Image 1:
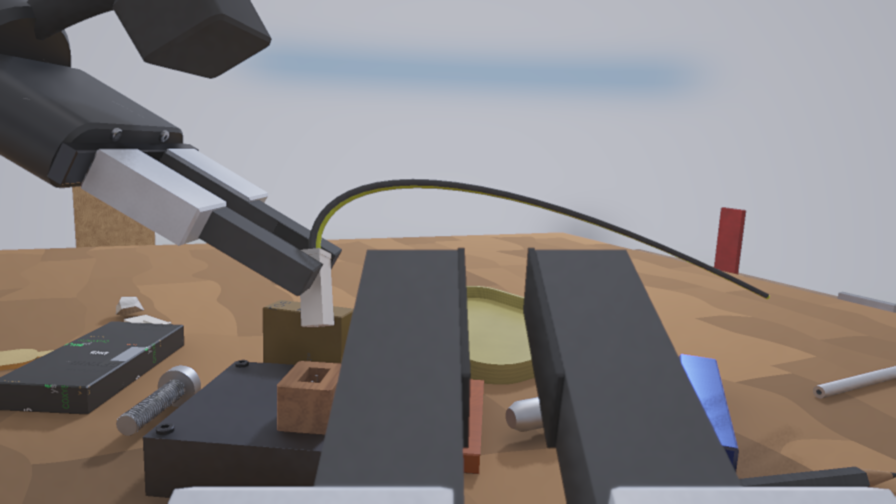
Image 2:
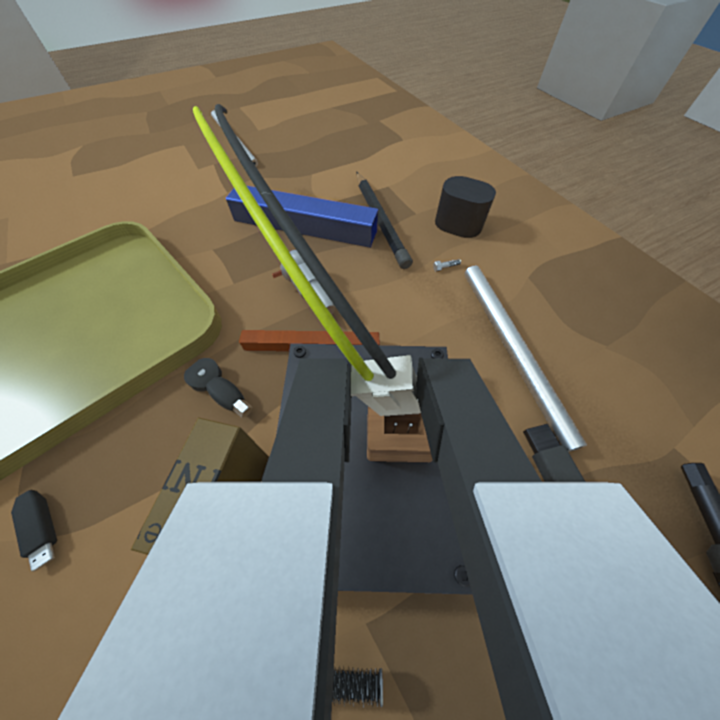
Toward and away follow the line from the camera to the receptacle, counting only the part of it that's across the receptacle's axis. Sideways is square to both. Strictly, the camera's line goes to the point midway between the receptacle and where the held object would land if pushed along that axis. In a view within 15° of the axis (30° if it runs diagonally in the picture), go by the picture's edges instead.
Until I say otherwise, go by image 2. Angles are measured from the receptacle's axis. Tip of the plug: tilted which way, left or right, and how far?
14° to the right
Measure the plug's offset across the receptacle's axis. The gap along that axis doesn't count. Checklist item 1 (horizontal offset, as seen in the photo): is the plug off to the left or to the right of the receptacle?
Left
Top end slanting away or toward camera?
toward
